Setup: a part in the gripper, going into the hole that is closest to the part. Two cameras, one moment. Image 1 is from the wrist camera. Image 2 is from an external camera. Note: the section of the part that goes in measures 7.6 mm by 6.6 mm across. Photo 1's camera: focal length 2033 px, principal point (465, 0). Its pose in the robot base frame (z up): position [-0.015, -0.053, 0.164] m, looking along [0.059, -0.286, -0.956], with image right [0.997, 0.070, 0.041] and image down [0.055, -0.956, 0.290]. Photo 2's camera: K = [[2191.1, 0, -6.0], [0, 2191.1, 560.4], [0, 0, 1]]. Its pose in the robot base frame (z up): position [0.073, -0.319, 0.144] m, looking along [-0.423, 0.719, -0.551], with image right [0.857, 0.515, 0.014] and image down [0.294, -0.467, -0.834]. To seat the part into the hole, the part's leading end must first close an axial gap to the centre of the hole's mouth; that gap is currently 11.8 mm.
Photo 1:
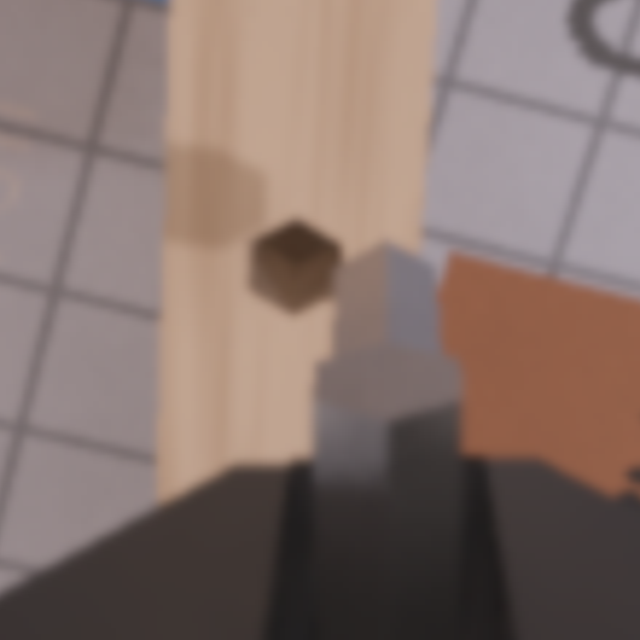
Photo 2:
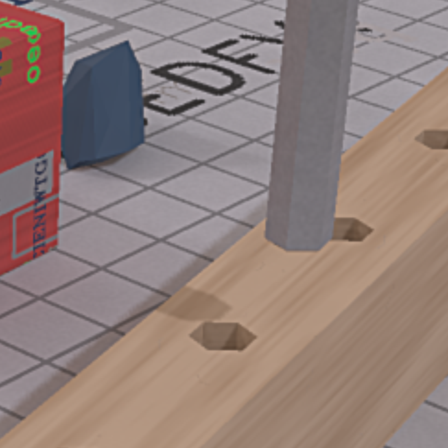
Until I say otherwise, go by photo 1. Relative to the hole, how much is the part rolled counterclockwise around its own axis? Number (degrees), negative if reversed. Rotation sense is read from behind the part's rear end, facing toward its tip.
+4
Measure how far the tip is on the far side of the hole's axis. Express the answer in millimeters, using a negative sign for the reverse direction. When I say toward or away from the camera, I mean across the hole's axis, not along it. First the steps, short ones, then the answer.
Photo 1: tip at (385, 289), hole at (294, 267)
Photo 2: tip at (297, 241), hole at (222, 336)
Let g be the gap along the axis, d the offset away from photo 1's camera, and s the offset to the right in photo 1
s ≈ 6.3 mm
In photo 1 it looks 0.9 mm out along the axis: 0.41 g + 0.91 d - 0.05 s = 0.9
In photo 2 it looks 11.0 mm out along the axis: 0.89 g - 0.42 d - 0.18 s = 11.0
Solving: g = 11.8 mm, d = -4.0 mm
Answer: -4.0
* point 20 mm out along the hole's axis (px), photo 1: (282, 399)
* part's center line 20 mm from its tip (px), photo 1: (387, 435)
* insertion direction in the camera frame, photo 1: [-0.04, -0.29, 0.96]
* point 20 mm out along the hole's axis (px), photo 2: (236, 172)
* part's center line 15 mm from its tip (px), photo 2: (311, 112)
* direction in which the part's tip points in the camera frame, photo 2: [-0.02, 0.84, 0.54]
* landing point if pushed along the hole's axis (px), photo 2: (288, 336)
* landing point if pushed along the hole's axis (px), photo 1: (385, 219)
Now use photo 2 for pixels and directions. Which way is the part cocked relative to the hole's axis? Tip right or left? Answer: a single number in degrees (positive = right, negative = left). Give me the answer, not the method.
0
